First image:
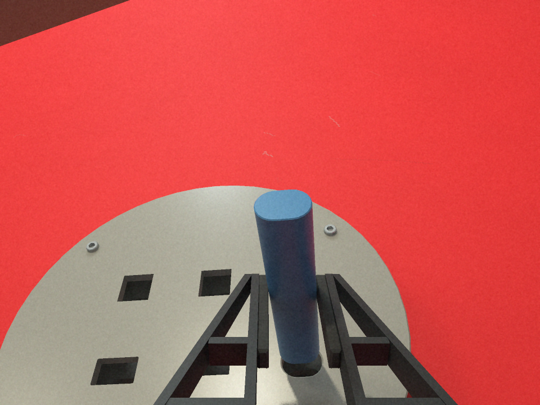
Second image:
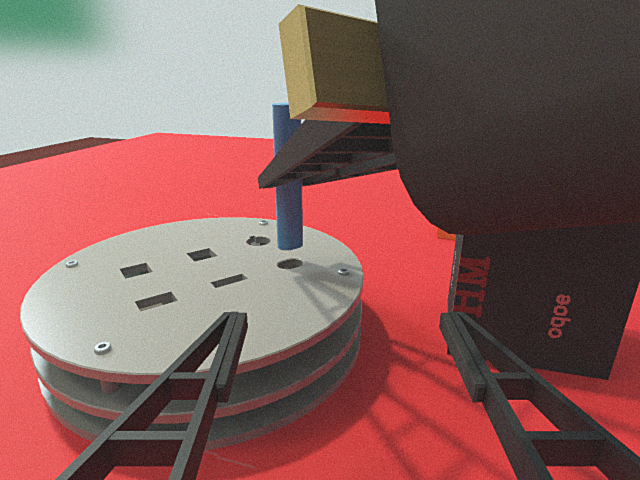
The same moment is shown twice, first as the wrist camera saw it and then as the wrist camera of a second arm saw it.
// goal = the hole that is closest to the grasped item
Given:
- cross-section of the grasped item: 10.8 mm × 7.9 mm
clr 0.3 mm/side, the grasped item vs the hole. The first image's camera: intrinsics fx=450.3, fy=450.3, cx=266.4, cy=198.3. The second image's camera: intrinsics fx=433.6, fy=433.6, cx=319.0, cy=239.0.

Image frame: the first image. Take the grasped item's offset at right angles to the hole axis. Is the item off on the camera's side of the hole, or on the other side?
the camera's side
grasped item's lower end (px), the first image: [299, 349]
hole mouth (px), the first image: [301, 361]
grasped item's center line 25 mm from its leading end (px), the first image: [293, 297]
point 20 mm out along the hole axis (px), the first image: [297, 324]
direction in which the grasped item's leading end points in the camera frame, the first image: [0.10, 0.72, 0.69]
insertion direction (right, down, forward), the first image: [0.10, 0.72, 0.69]
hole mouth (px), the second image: [290, 263]
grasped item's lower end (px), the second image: [290, 246]
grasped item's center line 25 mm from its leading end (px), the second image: [288, 186]
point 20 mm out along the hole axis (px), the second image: [289, 217]
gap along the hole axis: 8.1 mm
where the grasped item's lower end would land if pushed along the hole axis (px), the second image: [290, 264]
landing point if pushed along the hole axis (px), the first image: [300, 363]
